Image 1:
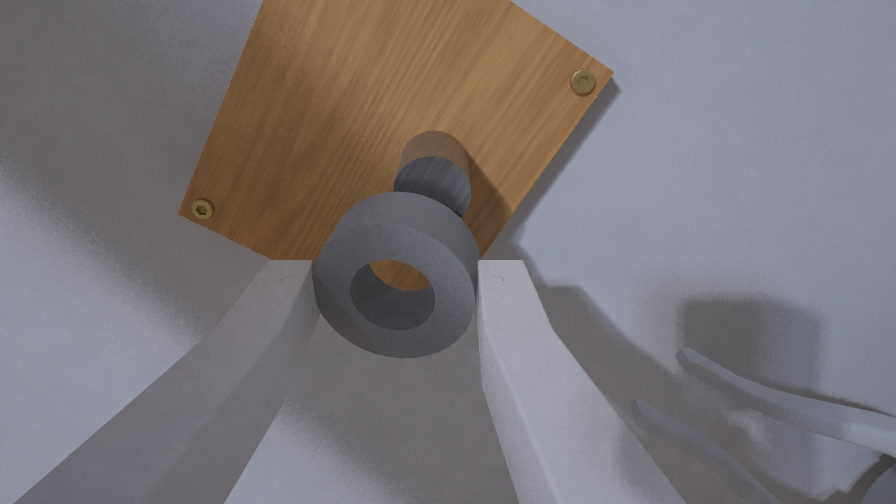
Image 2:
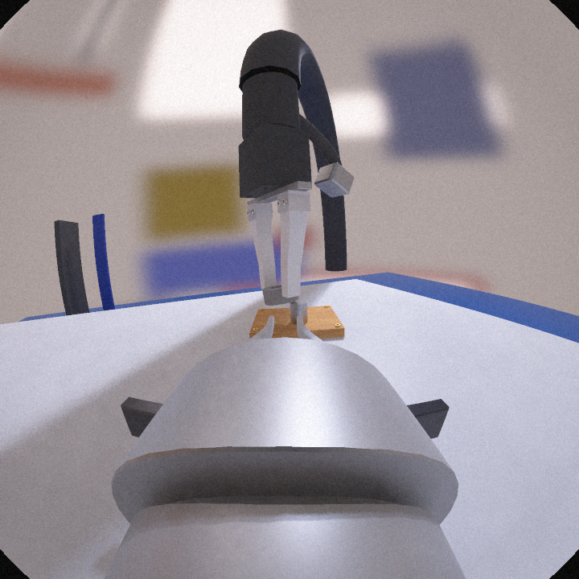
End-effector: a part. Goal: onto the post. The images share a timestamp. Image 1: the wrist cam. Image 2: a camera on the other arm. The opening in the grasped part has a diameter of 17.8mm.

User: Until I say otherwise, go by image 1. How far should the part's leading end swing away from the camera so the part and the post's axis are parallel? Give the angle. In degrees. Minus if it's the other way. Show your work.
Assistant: If it were straight, the part would be seen about 29° from end-on
It's seen about 35° from end-on
Its tail end leans 35 - 29 = 6° away from the camera, so its leading end points towards the camera
=> 6

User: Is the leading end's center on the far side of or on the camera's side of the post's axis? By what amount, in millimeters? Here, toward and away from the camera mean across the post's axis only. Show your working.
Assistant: Image 1: leading end at (405, 258), post at (432, 193)
Image 2: leading end at (282, 300), post at (298, 302)
Let g be the gap along the axis, d the offset away from image 1's camera, and s the offset to the right in image 1
s ≈ -4.2 mm
In image 1 it looks 15.0 mm out along the axis: 0.37 g + 0.93 d + 0.04 s = 15.0
In image 2 it looks 1.7 mm out along the axis: 0.97 g - 0.12 d - 0.24 s = 1.7
Solving: g = 2.6 mm, d = 15.3 mm
=> Far side, 15.3 mm

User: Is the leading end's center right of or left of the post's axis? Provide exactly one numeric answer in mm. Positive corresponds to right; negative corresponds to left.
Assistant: -4.2

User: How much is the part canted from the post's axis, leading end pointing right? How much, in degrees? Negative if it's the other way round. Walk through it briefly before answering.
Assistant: Leading end at (405, 258)
10 mm back along its center line: (396, 284)
If it were straight, that would be at (402, 281)
The difference has a component of 5.5 px left
At about 4.78 px/mm, that's 5.5 / 4.78 = 1.2 mm
Its tail end leans asin(1.2 / 10) = 7° that way, so its leading end points right
=> 7
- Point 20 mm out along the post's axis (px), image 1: (429, 233)
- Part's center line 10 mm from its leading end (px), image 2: (280, 290)
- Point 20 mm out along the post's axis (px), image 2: (297, 281)
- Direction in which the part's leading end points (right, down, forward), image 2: [0.18, 0.97, 0.14]
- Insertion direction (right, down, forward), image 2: [0.05, 0.98, 0.21]
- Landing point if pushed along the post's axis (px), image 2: (282, 303)
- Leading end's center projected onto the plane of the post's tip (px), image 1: (406, 253)

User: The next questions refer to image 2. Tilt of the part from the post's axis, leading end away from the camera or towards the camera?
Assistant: Towards

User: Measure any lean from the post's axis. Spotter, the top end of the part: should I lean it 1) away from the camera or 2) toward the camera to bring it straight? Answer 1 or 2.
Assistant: 2

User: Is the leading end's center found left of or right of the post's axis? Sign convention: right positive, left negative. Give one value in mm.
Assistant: -15.7

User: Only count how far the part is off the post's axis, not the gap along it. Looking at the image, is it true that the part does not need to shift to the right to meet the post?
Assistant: No

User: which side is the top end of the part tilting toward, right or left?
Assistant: left

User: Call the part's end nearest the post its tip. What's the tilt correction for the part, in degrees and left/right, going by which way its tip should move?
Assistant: 8° left
